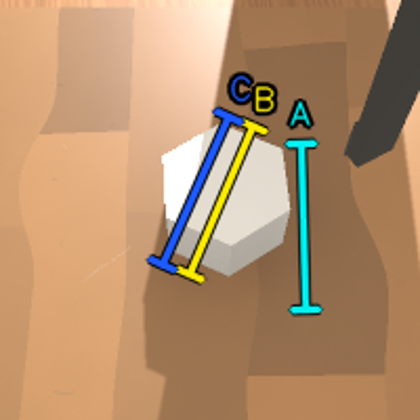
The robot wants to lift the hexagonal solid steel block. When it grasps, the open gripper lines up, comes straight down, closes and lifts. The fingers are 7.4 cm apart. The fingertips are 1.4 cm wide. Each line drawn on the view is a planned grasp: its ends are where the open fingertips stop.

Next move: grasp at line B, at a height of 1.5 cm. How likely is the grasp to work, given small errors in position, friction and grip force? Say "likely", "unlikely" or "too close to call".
likely
